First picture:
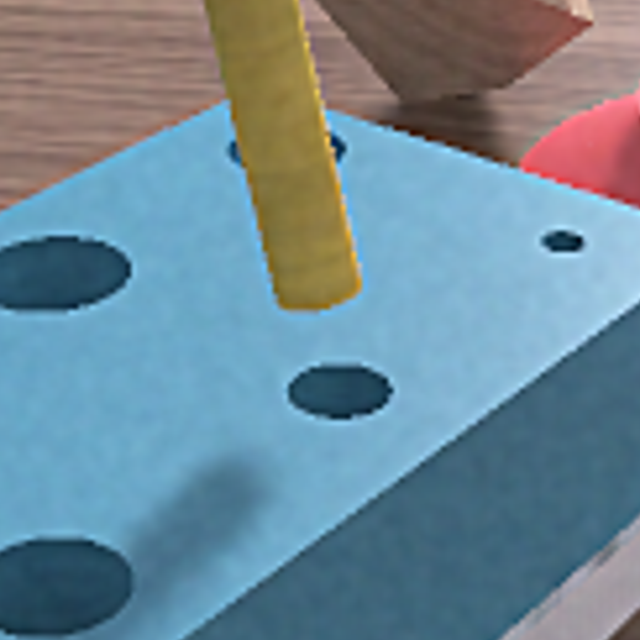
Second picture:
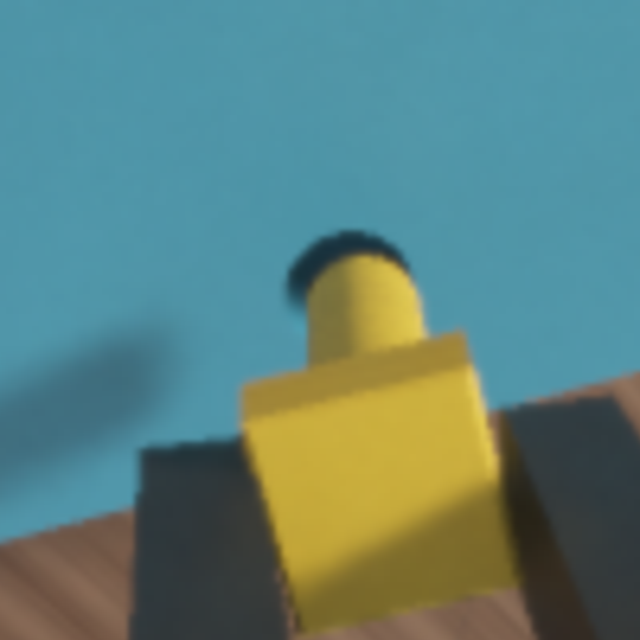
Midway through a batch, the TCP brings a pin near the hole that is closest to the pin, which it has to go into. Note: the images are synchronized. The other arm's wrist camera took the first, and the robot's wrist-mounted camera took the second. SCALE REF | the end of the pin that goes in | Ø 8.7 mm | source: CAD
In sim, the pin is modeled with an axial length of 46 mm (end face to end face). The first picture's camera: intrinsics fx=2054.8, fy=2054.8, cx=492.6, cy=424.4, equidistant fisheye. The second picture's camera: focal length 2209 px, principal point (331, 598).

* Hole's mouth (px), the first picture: (339, 390)
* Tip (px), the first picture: (319, 292)
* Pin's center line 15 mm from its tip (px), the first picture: (286, 152)
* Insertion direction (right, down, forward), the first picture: [-0.03, 0.84, 0.54]
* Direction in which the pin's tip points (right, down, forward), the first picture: [0.18, 0.87, 0.46]
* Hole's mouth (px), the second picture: (348, 291)
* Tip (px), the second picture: (362, 312)
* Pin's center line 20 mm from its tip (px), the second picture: (370, 384)
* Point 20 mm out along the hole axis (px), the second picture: (383, 405)
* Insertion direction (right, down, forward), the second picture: [-0.12, -0.54, 0.83]
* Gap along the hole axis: 1.0 cm
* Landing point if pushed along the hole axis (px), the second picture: (346, 259)
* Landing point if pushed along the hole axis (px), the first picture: (320, 380)

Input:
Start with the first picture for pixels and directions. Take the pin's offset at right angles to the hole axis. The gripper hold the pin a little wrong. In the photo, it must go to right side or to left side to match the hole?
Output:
Right side

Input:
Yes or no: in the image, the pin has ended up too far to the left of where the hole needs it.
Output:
Yes

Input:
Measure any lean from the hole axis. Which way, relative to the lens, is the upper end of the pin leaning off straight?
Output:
Away from the lens

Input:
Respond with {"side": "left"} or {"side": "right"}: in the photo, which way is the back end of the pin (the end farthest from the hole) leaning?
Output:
{"side": "left"}

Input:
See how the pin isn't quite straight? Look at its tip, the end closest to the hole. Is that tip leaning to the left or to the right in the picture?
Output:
Right

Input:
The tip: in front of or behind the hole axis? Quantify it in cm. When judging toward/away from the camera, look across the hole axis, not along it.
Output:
0.2 cm behind

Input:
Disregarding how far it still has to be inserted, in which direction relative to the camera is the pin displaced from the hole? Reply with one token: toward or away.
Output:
away

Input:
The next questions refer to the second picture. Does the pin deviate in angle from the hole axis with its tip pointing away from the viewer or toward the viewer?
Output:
Away

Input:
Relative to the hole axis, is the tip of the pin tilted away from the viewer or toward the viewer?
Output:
Away
